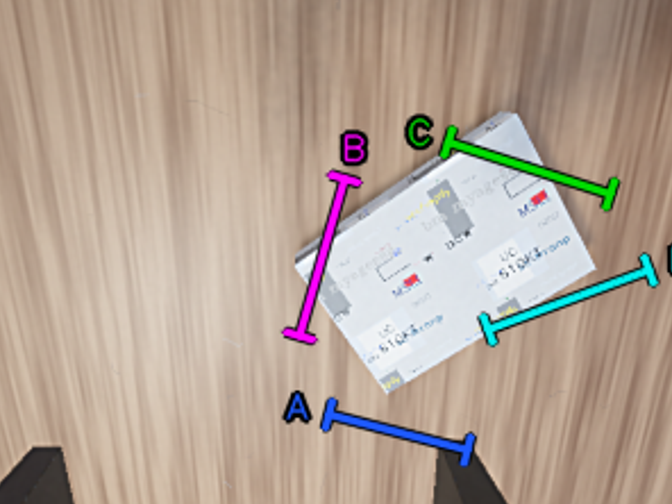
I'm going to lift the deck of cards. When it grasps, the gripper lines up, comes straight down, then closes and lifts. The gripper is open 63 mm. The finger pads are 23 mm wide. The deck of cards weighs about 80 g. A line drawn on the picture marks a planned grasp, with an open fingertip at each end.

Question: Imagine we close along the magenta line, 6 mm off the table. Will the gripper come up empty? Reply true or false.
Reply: true
